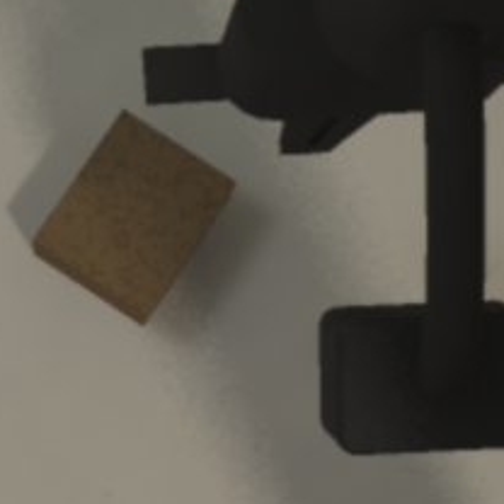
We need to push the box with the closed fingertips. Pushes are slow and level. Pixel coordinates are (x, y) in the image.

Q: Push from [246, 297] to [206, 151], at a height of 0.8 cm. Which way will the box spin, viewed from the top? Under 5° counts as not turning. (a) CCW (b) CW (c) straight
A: a
